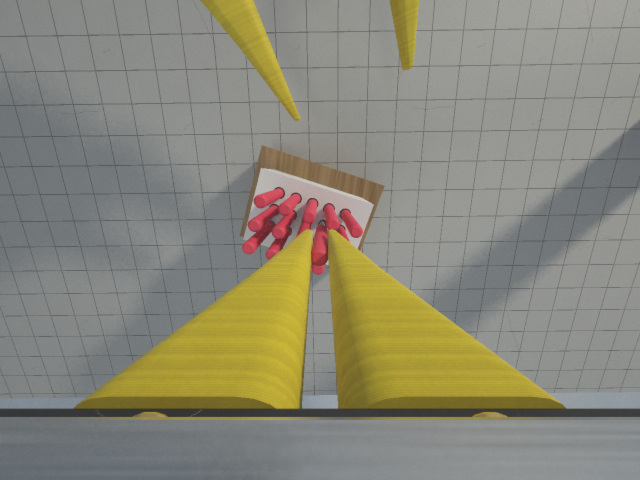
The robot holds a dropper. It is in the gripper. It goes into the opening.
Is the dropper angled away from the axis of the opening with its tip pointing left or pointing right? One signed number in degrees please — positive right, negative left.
1
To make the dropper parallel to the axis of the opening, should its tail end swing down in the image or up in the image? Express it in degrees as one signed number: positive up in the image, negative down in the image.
-2
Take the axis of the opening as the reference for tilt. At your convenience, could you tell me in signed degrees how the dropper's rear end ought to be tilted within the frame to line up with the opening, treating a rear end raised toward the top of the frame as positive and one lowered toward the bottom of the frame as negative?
-2°
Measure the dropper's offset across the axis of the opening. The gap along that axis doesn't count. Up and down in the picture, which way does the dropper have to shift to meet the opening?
Down
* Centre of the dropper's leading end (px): x=322, y=221
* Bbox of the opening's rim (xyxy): [317, 219, 329, 230]
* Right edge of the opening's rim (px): x=329, y=225
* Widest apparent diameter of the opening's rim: 12 px
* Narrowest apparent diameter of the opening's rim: 11 px
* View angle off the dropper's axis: 9°
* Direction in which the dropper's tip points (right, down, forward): [0.02, -0.22, 0.98]
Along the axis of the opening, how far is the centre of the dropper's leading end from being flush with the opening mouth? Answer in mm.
Unclear when looking along the axis: probably 0 to 11 mm. A look from the side would help.
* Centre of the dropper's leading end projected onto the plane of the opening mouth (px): x=322, y=221
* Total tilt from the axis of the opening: 2°
